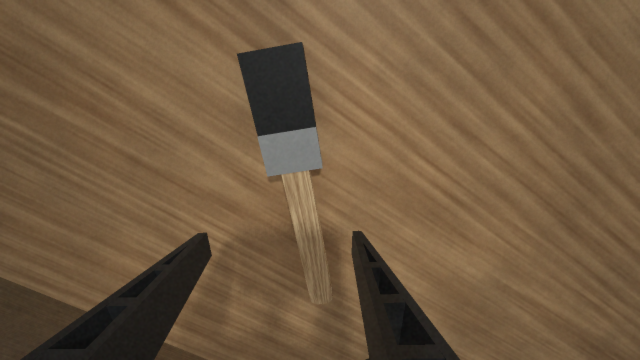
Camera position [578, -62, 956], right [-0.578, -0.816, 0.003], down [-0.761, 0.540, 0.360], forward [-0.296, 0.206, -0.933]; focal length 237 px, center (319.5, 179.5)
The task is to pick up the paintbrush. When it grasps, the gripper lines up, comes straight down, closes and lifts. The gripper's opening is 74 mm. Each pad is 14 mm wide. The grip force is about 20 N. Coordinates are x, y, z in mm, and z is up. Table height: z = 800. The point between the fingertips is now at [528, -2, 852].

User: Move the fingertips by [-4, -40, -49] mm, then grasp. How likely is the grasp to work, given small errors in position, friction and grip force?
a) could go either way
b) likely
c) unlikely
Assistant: c

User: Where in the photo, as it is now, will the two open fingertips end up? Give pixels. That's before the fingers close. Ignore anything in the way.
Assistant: [286, 175] and [394, 174]
